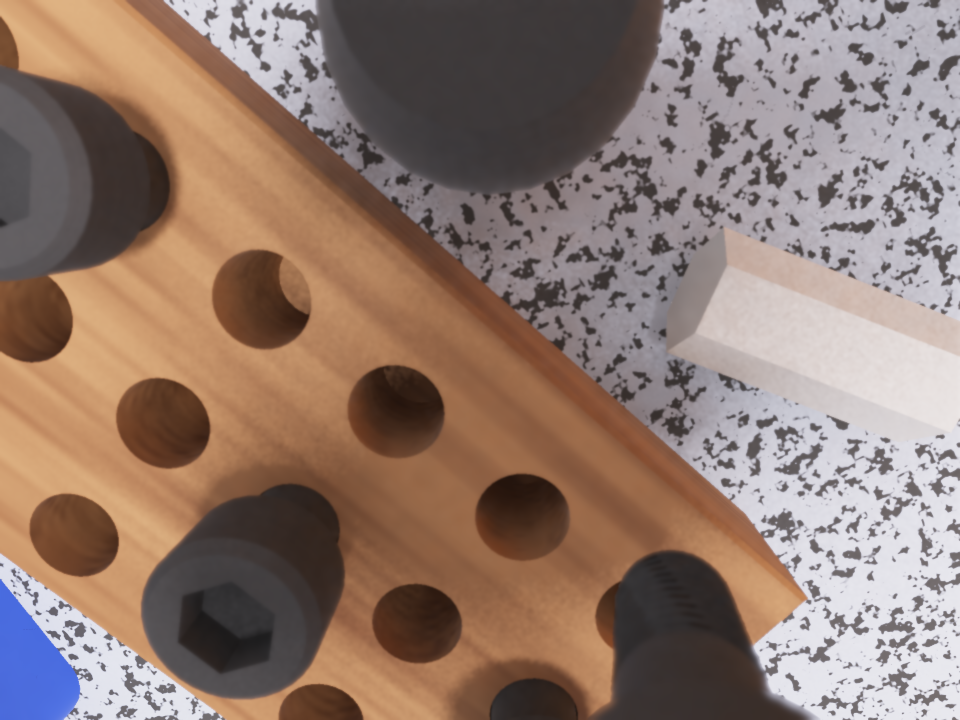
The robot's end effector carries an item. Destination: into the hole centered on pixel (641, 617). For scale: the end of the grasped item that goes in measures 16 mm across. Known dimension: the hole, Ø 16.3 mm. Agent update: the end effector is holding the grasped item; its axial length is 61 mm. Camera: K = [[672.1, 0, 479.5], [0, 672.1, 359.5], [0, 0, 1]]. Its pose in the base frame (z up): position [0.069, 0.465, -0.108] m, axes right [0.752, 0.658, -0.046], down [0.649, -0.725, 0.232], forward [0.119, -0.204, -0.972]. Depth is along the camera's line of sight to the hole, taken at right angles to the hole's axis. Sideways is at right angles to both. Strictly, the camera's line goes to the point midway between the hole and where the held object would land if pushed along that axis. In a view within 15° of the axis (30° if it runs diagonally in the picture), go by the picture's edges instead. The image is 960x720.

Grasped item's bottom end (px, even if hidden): (673, 604)
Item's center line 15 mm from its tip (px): (682, 653)
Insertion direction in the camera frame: [0.05, -0.23, 0.97]
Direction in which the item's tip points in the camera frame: [0.22, -0.03, 0.98]
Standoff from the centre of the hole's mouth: 22.1 mm
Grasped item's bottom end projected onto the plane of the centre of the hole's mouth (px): (643, 528)
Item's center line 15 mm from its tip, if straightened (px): (704, 680)
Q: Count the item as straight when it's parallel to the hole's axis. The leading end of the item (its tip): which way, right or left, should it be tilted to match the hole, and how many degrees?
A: Left, 5.3°
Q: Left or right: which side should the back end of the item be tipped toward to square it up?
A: Right
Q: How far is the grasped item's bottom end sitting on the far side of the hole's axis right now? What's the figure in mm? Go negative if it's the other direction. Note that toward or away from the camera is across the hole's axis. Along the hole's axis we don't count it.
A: -16.3
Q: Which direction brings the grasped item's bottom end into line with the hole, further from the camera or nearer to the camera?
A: Further
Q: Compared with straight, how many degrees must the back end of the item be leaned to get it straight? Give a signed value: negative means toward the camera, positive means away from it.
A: +14.5°
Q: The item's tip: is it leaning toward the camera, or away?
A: away
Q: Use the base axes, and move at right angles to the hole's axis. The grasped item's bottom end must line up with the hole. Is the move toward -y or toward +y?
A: -y
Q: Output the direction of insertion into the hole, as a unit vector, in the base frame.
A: [0.00, 0.00, -1.00]
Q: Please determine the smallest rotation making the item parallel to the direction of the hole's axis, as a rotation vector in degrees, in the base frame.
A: [2, 15, 0]
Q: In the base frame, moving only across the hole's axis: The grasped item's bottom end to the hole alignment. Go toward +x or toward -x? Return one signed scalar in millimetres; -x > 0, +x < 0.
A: -11.8
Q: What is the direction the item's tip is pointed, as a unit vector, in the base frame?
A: [0.26, -0.04, -0.96]
